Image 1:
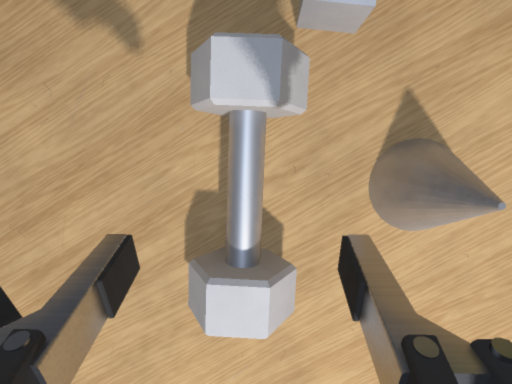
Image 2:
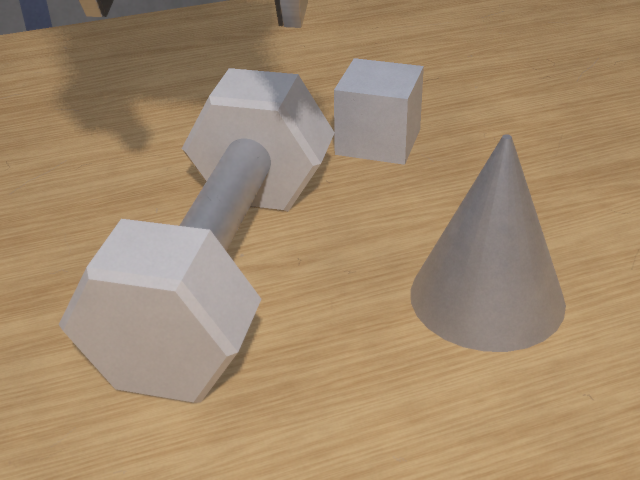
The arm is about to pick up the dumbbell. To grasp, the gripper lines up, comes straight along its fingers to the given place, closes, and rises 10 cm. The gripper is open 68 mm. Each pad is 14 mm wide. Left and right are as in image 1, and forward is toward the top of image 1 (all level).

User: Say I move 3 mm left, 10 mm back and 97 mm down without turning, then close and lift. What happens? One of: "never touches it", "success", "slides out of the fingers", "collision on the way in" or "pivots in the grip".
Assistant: slides out of the fingers

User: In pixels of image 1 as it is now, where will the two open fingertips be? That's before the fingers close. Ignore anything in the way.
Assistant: (194, 217) and (298, 217)

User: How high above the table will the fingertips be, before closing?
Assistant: 39 mm
